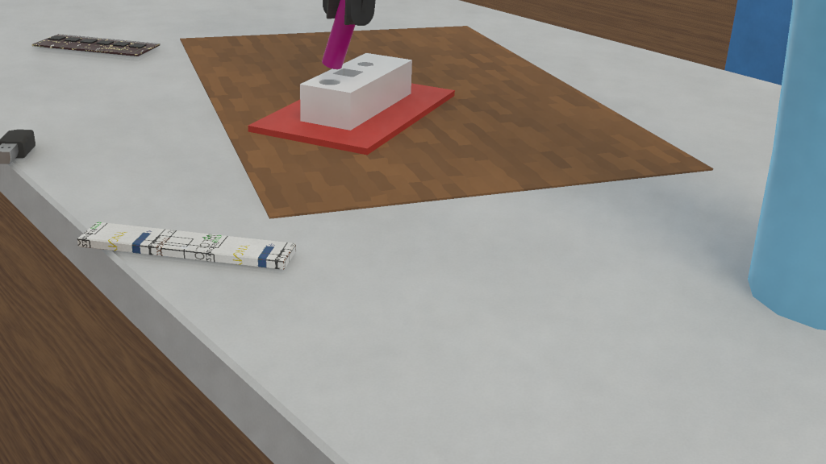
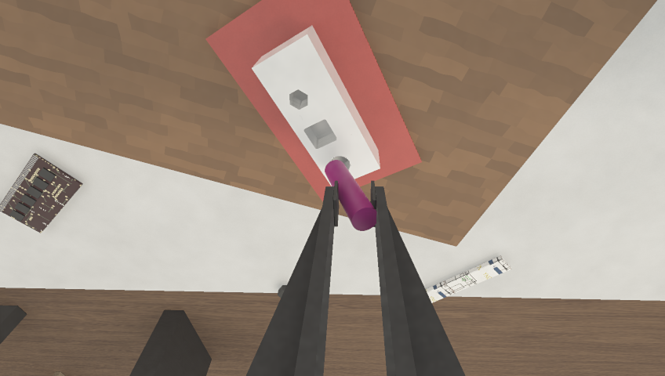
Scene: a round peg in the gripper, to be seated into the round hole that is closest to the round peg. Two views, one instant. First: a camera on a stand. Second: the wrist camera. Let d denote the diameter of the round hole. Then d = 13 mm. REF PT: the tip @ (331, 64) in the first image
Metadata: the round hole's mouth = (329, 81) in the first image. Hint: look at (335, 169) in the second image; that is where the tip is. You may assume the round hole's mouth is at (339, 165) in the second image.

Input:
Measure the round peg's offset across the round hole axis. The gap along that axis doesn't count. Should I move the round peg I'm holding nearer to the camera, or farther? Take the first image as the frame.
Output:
I should move it nearer.

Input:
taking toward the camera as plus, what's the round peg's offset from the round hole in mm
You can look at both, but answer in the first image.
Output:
-3.9 mm

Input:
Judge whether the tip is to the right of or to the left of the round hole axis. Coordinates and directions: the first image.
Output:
right

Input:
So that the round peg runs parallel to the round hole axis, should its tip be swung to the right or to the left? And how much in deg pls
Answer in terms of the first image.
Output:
right, 16 degrees

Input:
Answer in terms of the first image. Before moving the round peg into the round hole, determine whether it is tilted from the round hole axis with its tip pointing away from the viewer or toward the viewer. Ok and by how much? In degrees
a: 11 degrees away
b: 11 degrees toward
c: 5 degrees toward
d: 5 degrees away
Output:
a

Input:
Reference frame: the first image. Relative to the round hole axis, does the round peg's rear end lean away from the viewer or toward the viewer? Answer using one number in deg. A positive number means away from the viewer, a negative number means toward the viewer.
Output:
-11
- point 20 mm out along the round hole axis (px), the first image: (329, 49)
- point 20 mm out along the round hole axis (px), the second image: (338, 183)
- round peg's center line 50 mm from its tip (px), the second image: (361, 214)
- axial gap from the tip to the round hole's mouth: 10.1 mm
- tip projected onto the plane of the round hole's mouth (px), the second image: (335, 160)
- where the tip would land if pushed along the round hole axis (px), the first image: (332, 80)

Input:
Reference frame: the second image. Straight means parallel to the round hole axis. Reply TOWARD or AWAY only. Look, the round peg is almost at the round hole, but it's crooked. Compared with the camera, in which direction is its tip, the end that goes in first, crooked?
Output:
AWAY
